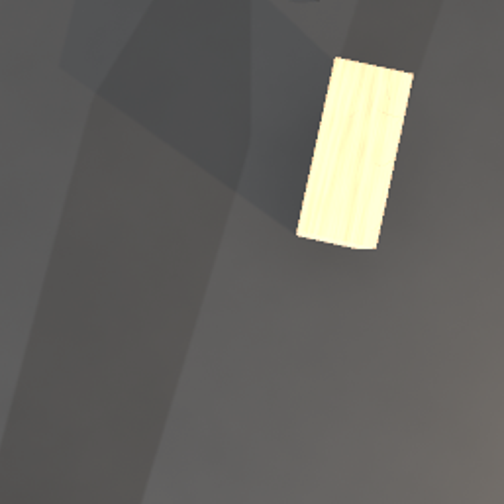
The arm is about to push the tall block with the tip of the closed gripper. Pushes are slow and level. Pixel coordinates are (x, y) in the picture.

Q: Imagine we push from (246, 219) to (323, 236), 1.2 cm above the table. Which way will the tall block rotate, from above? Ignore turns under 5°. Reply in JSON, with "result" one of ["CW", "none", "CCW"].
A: {"result": "CCW"}
